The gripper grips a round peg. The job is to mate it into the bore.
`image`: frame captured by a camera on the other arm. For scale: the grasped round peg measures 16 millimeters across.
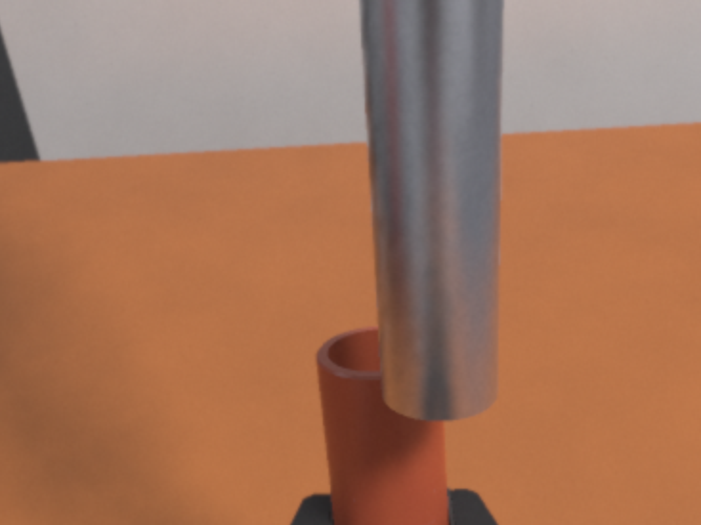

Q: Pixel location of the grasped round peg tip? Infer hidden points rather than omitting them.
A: (439, 390)
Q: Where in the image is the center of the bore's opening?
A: (377, 349)
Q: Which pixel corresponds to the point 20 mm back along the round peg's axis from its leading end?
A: (436, 255)
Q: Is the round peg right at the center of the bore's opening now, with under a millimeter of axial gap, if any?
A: yes
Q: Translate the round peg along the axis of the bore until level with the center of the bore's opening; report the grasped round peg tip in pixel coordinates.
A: (439, 393)
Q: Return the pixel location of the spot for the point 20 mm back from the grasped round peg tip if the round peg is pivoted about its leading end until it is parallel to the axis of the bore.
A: (433, 254)
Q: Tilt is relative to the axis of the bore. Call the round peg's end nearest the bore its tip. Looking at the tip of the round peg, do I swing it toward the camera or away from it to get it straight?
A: Toward
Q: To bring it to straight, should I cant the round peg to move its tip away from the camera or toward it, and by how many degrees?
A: Tip toward the camera, 1.9°
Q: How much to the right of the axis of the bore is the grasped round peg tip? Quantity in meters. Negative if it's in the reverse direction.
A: 0.0087
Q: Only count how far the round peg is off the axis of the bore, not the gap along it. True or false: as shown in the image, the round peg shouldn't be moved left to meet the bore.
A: False
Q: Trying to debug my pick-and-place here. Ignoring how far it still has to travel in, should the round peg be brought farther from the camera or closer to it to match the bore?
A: Farther
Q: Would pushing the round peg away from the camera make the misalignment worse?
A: No
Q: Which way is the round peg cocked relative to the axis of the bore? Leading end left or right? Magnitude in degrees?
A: 1.0° left
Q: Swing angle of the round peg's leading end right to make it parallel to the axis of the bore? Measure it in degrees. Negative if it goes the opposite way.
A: 1.0
